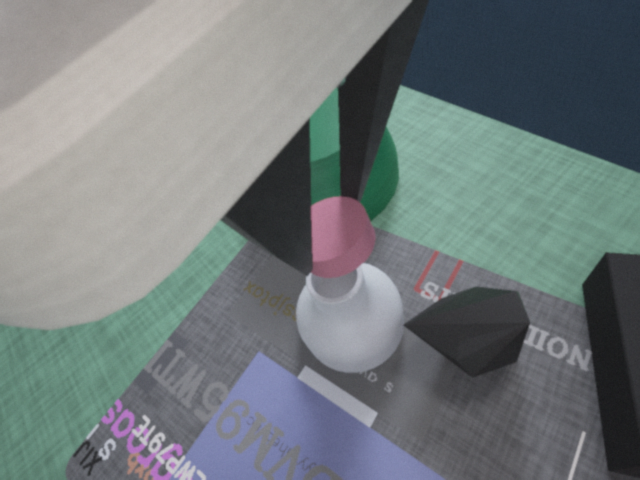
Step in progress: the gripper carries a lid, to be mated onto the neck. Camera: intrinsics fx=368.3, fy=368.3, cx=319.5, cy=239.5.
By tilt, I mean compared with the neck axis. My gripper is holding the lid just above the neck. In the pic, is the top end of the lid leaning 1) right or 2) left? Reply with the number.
2
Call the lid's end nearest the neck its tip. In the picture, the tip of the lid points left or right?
right
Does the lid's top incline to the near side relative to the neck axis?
no
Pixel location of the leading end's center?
(337, 245)
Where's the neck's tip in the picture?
(333, 276)
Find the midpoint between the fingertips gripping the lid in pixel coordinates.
(327, 234)
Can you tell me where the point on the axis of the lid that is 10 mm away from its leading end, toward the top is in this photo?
(329, 230)
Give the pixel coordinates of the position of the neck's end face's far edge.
(325, 254)
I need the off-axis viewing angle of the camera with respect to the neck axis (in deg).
30.8
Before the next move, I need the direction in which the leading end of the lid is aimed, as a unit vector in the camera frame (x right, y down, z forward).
[0.38, 0.60, 0.70]
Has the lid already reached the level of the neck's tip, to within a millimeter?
no
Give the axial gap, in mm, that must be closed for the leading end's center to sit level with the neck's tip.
20 mm
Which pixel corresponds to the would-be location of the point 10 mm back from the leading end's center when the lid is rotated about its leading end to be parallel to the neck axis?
(332, 231)
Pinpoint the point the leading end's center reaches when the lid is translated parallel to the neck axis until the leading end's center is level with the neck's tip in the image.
(345, 268)
